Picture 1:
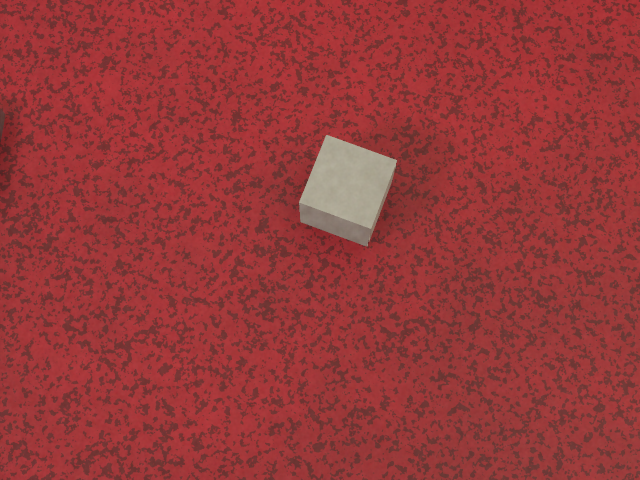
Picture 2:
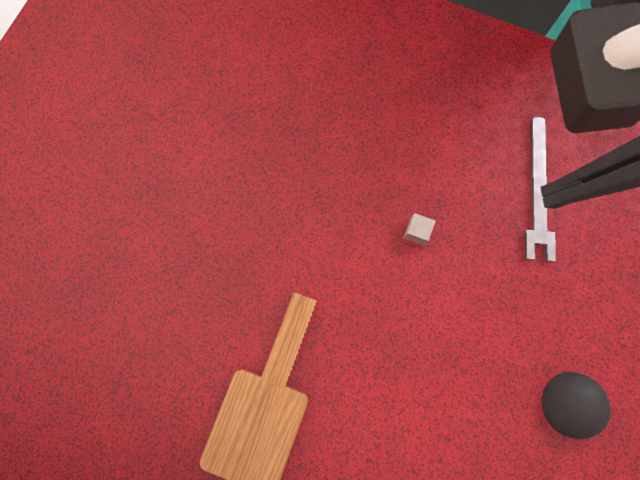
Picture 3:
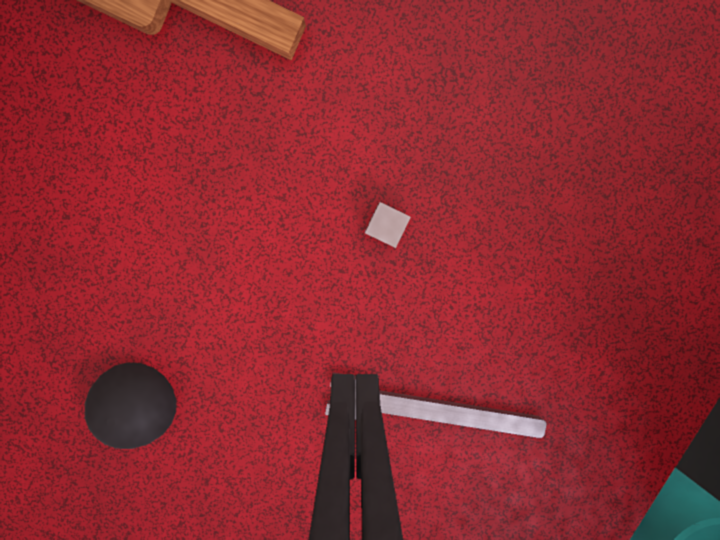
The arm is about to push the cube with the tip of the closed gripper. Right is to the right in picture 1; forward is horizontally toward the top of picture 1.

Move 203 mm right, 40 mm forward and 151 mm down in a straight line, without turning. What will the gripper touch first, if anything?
Nothing
